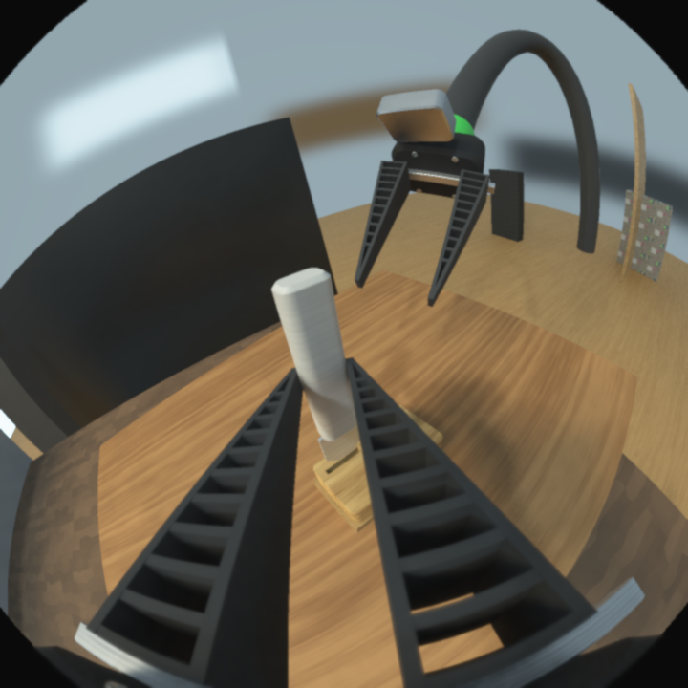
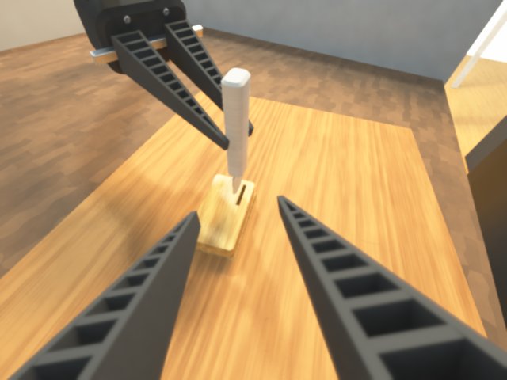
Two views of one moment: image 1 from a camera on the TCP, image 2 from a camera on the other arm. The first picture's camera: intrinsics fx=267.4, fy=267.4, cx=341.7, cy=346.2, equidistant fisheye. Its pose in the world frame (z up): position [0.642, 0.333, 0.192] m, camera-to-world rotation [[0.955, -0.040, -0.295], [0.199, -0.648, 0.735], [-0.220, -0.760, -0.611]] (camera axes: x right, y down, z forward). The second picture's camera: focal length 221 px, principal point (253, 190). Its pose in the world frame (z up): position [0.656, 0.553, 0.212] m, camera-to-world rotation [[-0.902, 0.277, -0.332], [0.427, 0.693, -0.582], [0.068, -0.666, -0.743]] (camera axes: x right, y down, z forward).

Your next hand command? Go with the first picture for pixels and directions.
Twist the held workpiece 3 deg anticlockwise, as seen from its rear end. Shift the held workpiece 2.2 mm to the left and 2.6 mm further from the camera. Then slide it straight in.
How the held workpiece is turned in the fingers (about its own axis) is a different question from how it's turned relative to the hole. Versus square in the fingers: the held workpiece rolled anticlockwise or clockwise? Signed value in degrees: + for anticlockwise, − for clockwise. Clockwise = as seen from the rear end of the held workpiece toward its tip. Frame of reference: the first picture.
29
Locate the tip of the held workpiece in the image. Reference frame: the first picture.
(345, 455)
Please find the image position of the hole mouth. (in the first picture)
(343, 460)
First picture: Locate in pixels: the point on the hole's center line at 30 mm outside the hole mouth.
(336, 435)
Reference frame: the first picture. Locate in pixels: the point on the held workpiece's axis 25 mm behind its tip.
(339, 433)
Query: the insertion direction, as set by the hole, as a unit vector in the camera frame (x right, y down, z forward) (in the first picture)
[0.15, 0.81, 0.57]
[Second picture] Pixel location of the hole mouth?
(241, 194)
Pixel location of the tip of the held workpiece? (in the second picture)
(238, 189)
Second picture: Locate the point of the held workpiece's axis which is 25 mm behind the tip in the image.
(237, 173)
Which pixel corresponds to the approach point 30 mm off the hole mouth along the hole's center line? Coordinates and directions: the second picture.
(241, 177)
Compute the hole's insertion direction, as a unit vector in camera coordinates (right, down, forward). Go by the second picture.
[-0.04, 0.59, 0.80]
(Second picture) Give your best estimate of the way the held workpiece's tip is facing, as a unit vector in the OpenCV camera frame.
[-0.04, 0.60, 0.80]
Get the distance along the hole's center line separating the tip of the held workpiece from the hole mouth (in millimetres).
10.0
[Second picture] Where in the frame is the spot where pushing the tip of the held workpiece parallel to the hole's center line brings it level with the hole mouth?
(238, 194)
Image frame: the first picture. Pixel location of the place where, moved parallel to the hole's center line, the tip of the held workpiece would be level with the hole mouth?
(347, 462)
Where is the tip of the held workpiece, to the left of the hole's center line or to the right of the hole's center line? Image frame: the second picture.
Left
